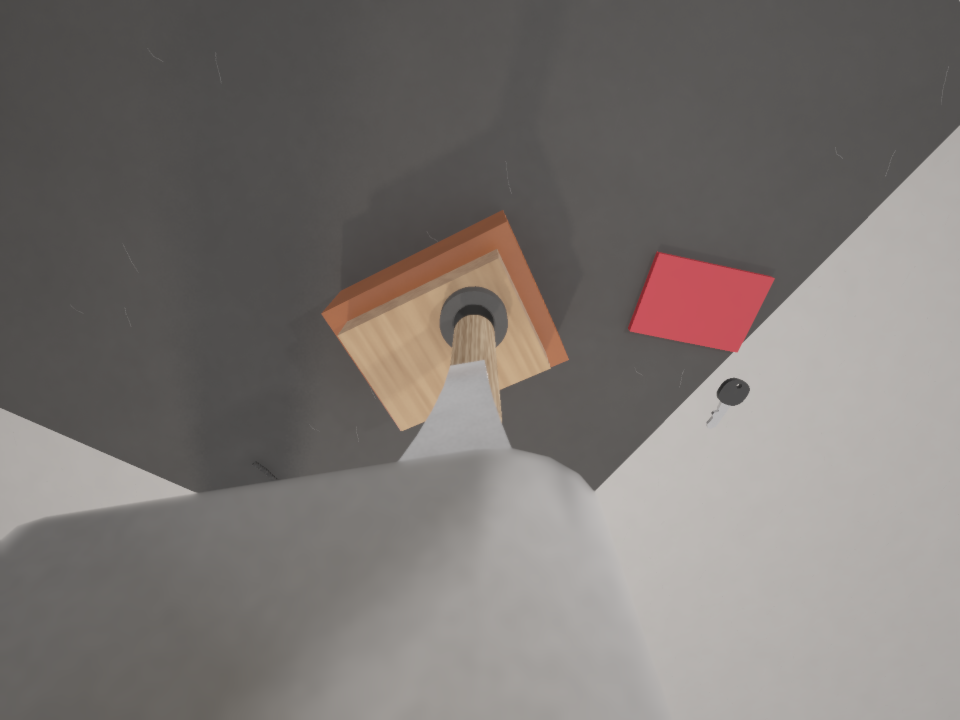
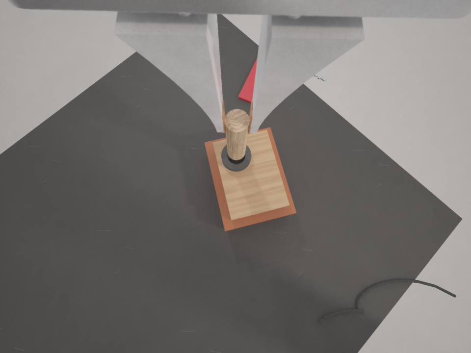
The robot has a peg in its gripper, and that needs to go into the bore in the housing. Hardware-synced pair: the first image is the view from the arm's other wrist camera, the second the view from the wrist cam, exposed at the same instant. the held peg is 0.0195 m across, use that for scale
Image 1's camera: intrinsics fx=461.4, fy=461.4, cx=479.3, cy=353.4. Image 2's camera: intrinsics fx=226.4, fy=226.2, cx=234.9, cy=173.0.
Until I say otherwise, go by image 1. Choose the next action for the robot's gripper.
It's lined up and straight, so slide it straight in.
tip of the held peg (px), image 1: (474, 333)
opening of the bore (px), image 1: (473, 324)
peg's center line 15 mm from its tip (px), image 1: (473, 346)
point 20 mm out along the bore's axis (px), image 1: (473, 340)
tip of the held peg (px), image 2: (236, 151)
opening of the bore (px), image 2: (236, 155)
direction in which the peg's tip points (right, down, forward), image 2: [0.00, 0.22, 0.97]
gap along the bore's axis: 12.4 mm
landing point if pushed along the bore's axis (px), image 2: (236, 155)
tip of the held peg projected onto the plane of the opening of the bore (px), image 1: (474, 324)
